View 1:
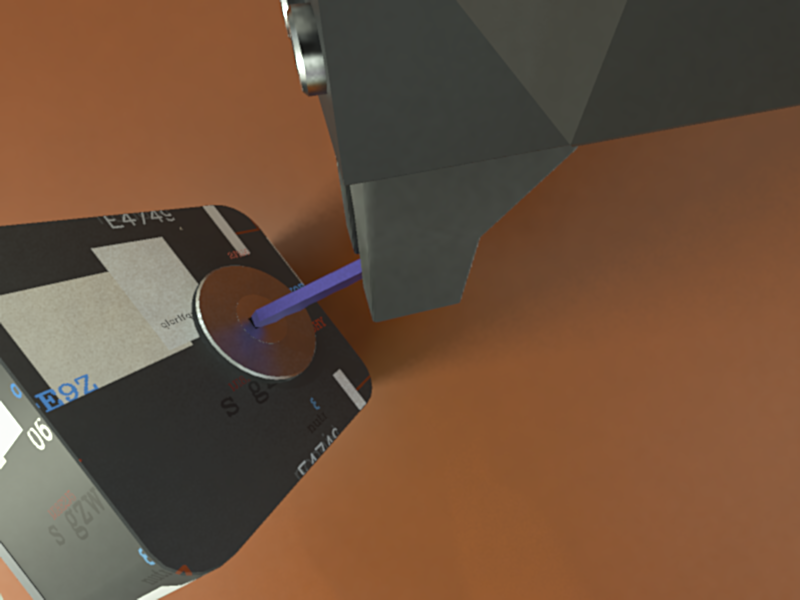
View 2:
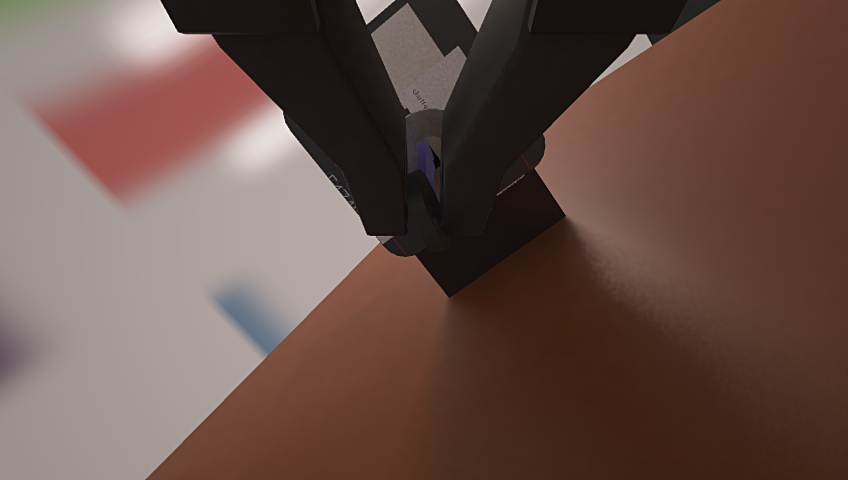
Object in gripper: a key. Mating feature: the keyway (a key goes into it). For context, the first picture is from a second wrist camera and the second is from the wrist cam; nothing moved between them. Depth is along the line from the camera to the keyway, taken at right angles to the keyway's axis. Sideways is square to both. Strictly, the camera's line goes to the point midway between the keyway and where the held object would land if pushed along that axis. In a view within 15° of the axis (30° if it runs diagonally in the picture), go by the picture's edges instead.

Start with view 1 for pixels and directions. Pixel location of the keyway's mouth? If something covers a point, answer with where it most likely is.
(262, 318)

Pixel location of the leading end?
(256, 321)

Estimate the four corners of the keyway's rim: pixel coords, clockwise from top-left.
(247, 318), (269, 308), (277, 318), (255, 329)

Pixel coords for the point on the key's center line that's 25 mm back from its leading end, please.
(350, 275)

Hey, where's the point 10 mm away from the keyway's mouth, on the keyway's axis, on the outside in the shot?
(287, 295)

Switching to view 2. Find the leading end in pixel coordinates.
(426, 149)

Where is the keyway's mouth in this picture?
(432, 157)

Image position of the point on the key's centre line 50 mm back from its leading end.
(428, 229)

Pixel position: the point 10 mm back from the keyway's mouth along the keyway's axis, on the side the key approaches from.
(433, 157)

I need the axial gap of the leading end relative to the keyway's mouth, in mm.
0.7 mm

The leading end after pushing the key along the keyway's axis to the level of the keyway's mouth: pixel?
(426, 149)

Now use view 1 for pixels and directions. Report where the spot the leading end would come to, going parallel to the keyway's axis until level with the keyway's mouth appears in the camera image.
(254, 323)

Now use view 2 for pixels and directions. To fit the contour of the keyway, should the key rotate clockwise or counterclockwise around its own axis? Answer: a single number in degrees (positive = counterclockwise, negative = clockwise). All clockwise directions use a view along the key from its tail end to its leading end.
13

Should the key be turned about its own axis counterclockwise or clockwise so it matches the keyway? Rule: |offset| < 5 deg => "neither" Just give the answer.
counterclockwise

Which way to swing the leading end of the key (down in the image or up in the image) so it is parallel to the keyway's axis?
down

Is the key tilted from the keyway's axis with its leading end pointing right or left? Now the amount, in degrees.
right, 1 deg

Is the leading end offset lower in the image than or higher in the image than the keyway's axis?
higher

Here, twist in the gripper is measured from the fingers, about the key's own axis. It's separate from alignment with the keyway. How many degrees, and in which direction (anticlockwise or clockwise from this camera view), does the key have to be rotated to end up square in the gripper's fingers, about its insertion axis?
24°, clockwise

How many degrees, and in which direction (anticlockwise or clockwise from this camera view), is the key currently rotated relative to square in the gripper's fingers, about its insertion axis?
24°, anticlockwise
